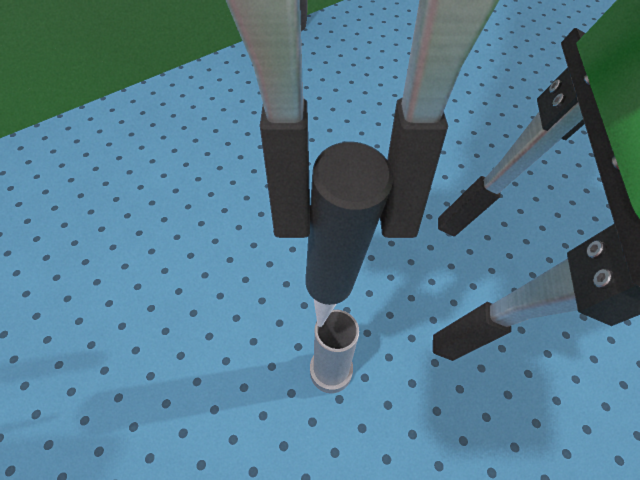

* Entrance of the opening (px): (336, 329)
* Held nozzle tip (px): (320, 324)
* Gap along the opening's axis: 6 mm
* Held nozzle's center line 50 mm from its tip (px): (328, 286)
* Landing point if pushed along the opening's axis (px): (319, 329)
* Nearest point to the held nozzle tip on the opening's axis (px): (337, 324)
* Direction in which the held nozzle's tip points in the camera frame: [-0.05, 0.43, 0.90]
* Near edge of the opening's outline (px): (335, 348)

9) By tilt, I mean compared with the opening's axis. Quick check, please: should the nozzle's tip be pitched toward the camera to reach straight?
Yes

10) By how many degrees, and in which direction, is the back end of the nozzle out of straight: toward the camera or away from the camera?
8.2°, toward the camera
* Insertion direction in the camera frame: [-0.02, 0.55, 0.83]
